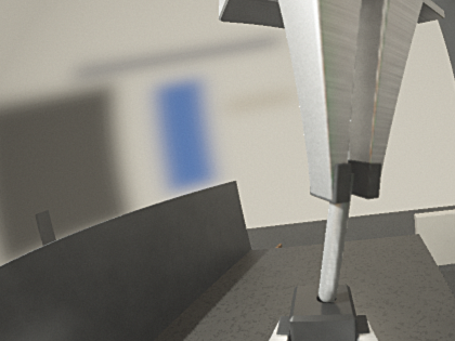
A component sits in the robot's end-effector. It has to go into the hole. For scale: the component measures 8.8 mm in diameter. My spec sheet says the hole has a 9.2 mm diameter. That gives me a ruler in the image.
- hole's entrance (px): (326, 297)
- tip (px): (326, 300)
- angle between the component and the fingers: 4 degrees
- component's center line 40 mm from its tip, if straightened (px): (325, 220)
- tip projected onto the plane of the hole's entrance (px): (326, 301)

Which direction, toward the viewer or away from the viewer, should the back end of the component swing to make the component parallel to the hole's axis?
away

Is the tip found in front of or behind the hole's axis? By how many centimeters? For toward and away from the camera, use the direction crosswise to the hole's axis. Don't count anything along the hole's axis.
in front, 0.33 cm

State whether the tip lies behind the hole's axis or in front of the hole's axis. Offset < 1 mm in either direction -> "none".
in front

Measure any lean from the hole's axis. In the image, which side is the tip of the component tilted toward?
Left

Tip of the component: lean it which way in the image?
Right
